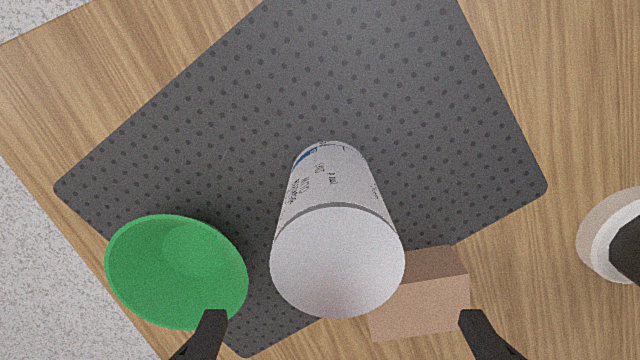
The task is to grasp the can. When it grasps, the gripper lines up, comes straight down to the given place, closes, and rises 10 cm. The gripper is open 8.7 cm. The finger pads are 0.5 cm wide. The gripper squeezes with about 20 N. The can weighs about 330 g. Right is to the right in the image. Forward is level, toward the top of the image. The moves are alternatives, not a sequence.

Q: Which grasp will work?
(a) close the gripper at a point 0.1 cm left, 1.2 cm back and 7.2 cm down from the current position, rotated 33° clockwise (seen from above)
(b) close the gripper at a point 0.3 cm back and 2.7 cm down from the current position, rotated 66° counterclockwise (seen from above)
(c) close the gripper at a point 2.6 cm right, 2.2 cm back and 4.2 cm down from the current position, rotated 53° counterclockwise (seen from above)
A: (a)

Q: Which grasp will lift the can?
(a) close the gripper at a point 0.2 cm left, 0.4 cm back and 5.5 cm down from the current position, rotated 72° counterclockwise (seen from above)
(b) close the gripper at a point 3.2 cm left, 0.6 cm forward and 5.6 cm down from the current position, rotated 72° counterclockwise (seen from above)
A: (a)

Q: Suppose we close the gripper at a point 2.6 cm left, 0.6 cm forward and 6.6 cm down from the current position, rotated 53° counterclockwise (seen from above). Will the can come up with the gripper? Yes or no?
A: No

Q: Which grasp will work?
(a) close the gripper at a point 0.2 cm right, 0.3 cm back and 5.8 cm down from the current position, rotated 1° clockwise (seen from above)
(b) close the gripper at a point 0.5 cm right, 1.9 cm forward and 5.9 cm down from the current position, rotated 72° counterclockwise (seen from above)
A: (a)

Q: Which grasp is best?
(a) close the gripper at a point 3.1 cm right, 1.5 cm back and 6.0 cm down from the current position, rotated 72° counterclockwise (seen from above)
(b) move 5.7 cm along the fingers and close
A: (b)

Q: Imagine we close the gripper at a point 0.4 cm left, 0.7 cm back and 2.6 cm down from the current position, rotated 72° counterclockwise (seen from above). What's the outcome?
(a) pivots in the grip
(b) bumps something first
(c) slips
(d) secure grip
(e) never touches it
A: e

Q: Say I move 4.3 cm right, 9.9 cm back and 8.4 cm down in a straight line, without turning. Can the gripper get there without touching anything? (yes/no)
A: yes

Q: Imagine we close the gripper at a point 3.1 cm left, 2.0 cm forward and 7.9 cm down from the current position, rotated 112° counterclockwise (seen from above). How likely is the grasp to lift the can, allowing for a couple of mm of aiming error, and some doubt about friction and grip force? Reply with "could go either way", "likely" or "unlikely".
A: unlikely
